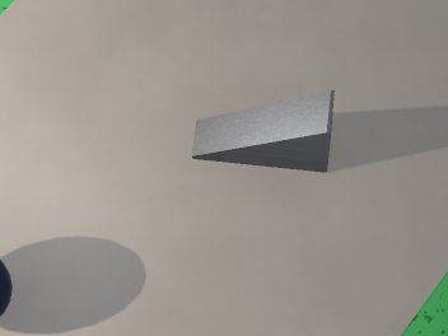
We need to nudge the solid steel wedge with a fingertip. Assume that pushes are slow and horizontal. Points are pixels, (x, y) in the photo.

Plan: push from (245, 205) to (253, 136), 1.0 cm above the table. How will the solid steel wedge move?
It slides, and turns clockwise by about 35° (seen from above).
